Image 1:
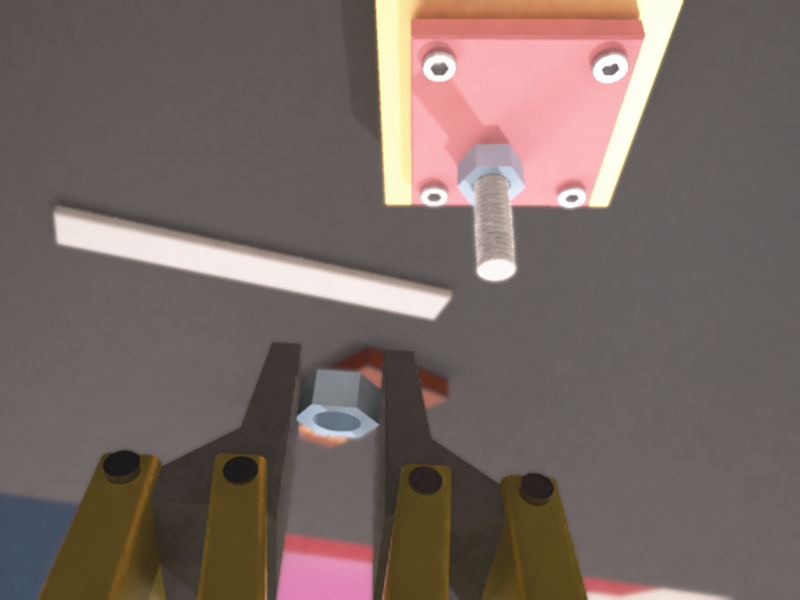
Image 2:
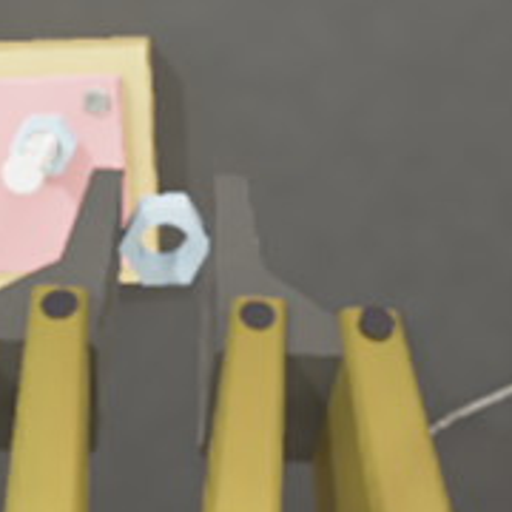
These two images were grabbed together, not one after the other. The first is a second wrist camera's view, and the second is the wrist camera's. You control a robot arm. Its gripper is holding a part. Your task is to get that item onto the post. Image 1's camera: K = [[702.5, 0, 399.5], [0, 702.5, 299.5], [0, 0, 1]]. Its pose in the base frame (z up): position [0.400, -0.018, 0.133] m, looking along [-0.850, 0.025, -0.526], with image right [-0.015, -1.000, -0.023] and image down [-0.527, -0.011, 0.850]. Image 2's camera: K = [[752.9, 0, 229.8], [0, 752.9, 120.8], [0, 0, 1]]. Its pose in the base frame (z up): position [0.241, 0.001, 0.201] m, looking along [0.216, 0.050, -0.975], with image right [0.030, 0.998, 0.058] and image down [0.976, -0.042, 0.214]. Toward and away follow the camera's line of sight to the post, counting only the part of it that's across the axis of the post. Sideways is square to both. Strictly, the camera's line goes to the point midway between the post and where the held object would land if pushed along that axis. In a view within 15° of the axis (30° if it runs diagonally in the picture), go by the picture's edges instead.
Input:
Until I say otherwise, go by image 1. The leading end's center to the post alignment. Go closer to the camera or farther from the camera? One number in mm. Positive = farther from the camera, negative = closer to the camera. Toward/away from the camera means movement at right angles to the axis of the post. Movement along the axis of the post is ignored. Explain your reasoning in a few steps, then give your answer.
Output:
Image 1: leading end at (341, 386), post at (496, 270)
Image 2: leading end at (163, 230), post at (22, 175)
Let g be the gap along the axis, d the offset away from image 1's camera, and s the offset to the right in image 1
s ≈ -29.1 mm
In image 1 it looks 18.9 mm out along the axis: 0.83 g + 0.56 d + 0.07 s = 18.9
In image 2 it looks -5.6 mm out along the axis: 0.35 g - 0.72 d + 0.6 s = -5.6
Solving: g = 27.4 mm, d = -3.2 mm
=> +3.2
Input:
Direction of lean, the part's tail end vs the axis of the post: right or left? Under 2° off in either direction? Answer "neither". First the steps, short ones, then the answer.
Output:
Leading end at (341, 386)
10 mm back along its center line: (334, 439)
If it were straight, that would be at (337, 440)
The difference has a component of 3.2 px left
At about 5.84 px/mm, that's 3.2 / 5.84 = 0.5 mm
Its tail end leans asin(0.5 / 10) = 3° that way, so its leading end points right
=> left
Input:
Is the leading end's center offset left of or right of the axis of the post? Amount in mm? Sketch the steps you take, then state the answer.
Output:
Leading end at (341, 386), post at (496, 270)
Gap along the axis ≈ 27.4 mm
Pushed straight on, it lands at (350, 260)
Its miss has a component of 145.5 px left
Scale that way ≈ 5.0 px/mm
Offset = 145.5 / 5.0 = 29.1 mm
=> left, 29.1 mm
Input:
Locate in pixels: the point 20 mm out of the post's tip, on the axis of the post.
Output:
(501, 359)
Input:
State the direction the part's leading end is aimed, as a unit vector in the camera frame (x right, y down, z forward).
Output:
[0.08, -0.83, 0.55]
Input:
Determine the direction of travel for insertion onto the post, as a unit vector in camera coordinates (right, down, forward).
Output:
[0.02, -0.85, 0.53]
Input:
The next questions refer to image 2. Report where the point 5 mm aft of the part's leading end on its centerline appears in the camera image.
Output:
(164, 242)
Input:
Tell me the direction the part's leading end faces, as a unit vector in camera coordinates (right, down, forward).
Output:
[-0.11, -0.24, 0.96]
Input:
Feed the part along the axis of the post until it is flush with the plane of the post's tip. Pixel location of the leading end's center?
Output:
(167, 183)
